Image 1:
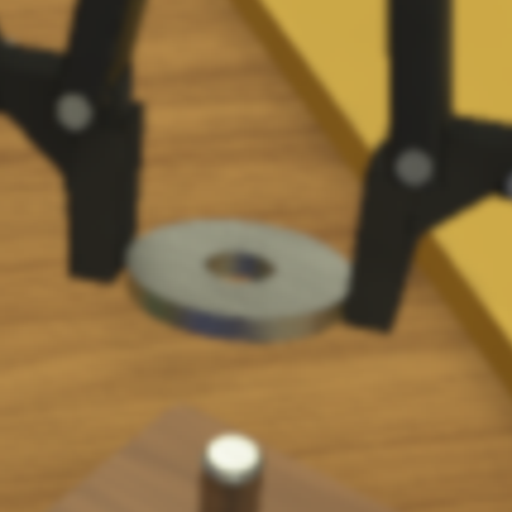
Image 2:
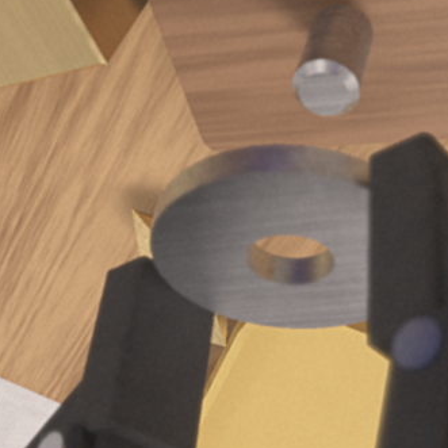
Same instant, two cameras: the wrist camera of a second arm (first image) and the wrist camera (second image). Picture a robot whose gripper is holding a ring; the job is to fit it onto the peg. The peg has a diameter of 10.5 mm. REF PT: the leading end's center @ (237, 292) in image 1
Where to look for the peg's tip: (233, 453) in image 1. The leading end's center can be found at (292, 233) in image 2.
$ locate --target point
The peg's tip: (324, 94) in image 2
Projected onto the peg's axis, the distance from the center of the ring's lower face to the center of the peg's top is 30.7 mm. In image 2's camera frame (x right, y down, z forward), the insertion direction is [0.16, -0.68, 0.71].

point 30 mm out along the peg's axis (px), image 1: (245, 300)
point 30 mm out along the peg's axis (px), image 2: (283, 230)
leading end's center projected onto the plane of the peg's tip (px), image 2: (332, 92)
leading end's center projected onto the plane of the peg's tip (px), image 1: (225, 450)
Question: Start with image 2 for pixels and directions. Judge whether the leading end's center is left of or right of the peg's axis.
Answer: right
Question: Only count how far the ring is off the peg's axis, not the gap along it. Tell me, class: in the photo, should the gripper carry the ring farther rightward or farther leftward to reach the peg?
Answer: It should carry it farther leftward.
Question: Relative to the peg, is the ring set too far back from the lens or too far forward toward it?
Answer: Too far forward toward the lens, 0.7 mm.
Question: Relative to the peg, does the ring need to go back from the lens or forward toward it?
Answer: Back from the lens, 0.7 mm.
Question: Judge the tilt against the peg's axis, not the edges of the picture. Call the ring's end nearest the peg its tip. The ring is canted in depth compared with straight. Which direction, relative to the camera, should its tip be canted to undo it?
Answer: Away from the camera
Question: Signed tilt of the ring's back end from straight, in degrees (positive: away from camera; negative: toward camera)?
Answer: +8°
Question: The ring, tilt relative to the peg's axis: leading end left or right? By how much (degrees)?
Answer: 9° left
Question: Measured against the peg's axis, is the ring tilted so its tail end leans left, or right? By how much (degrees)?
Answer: 9° right
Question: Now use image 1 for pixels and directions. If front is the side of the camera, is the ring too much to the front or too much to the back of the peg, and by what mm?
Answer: Too much to the back, 0.7 mm.
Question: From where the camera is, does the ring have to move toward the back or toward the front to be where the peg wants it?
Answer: front
